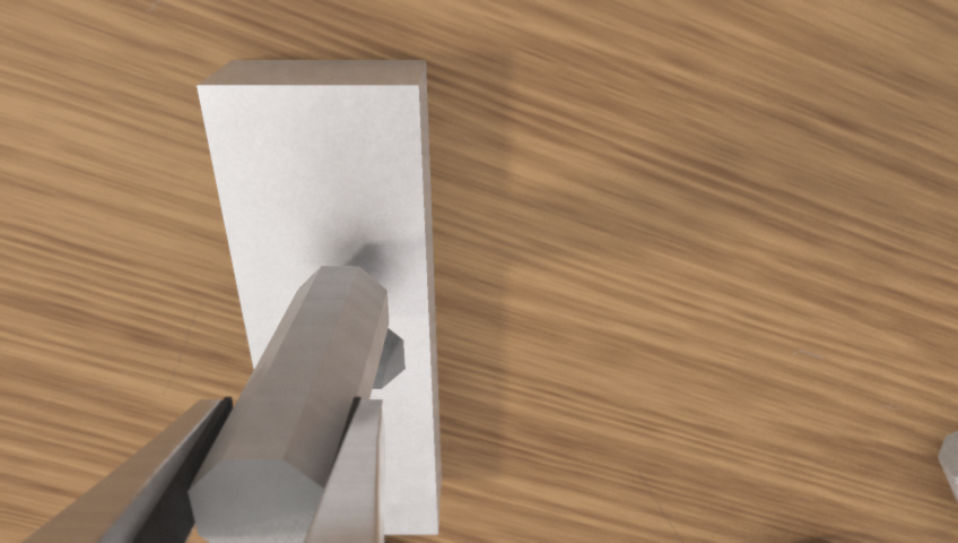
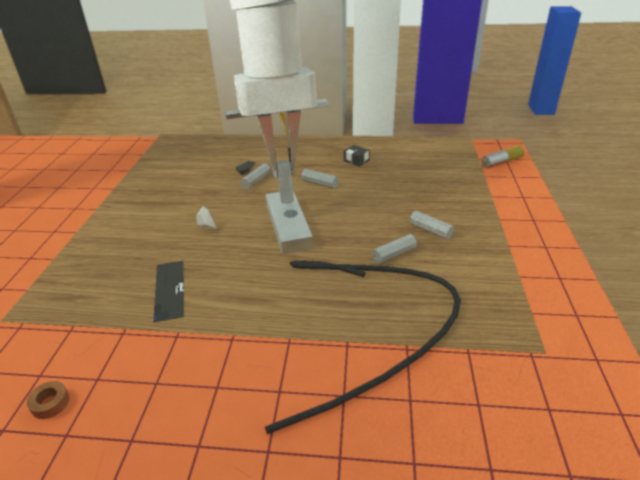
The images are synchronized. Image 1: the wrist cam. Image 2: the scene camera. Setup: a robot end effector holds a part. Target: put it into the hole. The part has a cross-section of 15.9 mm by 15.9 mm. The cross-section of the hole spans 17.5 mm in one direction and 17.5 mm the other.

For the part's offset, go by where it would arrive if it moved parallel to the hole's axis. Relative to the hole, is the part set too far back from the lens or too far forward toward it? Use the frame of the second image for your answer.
Too far back from the lens, 16.4 mm.

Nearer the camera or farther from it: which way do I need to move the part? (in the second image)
Nearer the camera.

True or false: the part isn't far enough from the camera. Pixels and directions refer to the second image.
False

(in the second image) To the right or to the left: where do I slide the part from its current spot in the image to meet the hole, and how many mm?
To the right, 3.0 mm

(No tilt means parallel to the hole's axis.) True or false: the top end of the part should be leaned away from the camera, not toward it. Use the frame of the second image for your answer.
False

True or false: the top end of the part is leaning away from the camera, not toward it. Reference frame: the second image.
True
